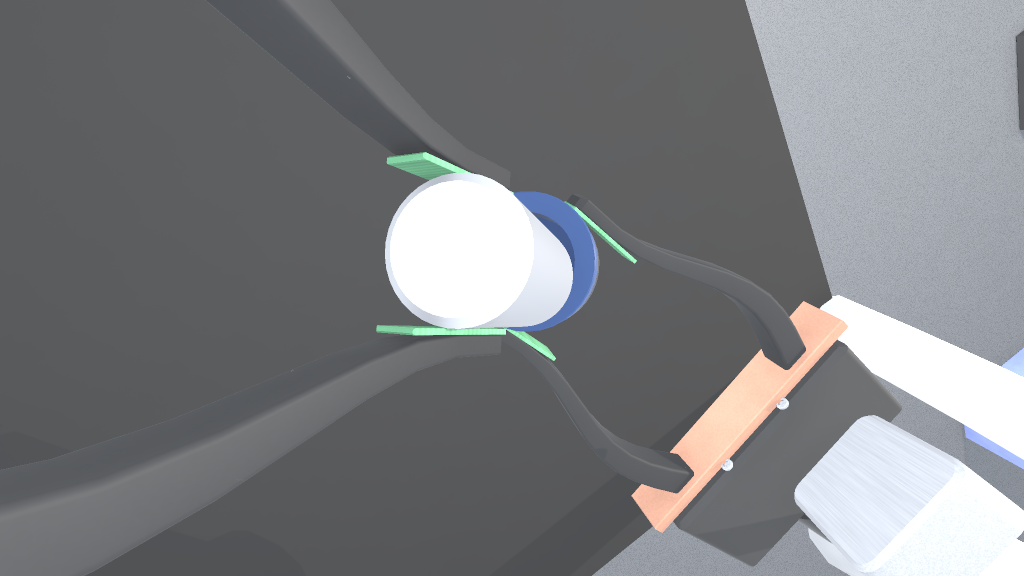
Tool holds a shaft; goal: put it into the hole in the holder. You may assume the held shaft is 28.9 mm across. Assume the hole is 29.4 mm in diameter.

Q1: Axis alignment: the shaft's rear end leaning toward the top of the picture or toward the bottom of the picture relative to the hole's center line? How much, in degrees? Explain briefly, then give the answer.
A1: Tip at (524, 276)
50 mm back along its center line: (471, 255)
If it were straight, that would be at (479, 272)
The difference has a component of 16.6 px toward the top of the picture
At about 5.03 px/mm, that's 16.6 / 5.03 = 3.3 mm
Its rear end leans asin(3.3 / 50) = 4° that way, so its tip points toward the bottom of the picture
Answer: up, 4°
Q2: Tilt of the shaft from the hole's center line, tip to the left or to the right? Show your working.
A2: Tip at (524, 276)
50 mm back along its center line: (471, 255)
If it were straight, that would be at (479, 272)
The difference has a component of 8.6 px to the left
At about 4.86 px/mm, that's 8.6 / 4.86 = 1.8 mm
Its rear end leans asin(1.8 / 50) = 2° that way, so its tip points to the right
Answer: right
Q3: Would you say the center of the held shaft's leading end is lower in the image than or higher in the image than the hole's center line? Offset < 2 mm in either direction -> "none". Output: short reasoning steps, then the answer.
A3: Tip at (524, 276), hole at (525, 261)
Gap along the axis ≈ 3.8 mm
Pushed straight in, it lands at (526, 276)
Its miss has a component of 15.3 px toward the bottom of the picture
Scale that way ≈ 3.37 px/mm
Offset = 15.3 / 3.37 = 4.5 mm
Answer: lower
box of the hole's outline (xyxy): [477, 211, 574, 311]
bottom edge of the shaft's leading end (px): (523, 319)
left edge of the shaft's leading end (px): (483, 276)
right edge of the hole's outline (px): (574, 261)
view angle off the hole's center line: 10°
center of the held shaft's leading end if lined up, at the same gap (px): (522, 261)
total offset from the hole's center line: 4.6 mm
